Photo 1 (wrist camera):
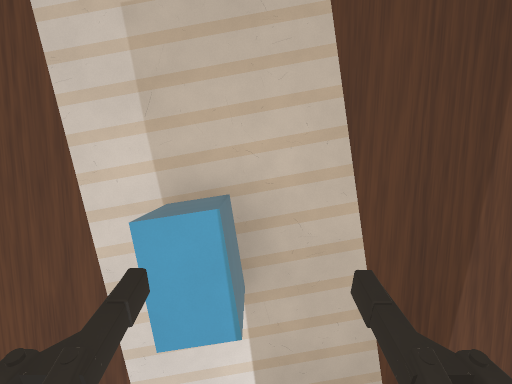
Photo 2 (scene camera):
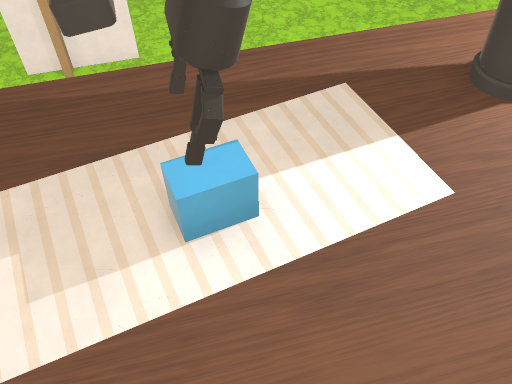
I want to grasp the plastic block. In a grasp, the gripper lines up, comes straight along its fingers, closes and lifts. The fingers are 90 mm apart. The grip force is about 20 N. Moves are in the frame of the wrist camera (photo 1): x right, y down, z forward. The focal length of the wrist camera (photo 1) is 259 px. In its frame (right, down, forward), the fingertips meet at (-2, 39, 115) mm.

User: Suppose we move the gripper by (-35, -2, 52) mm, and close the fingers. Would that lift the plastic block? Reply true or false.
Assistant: true

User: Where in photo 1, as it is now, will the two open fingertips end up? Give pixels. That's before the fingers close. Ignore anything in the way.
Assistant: (126, 249) and (267, 250)

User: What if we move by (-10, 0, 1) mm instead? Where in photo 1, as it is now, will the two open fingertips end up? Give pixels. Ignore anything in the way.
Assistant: (125, 279) and (328, 281)

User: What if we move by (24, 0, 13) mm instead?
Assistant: (208, 271) and (391, 272)

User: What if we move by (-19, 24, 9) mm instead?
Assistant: (116, 323) and (305, 324)

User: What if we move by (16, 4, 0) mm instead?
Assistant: (184, 289) and (387, 290)

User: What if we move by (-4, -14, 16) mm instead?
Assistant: (154, 241) and (333, 242)

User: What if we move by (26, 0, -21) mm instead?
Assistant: (196, 300) and (444, 301)
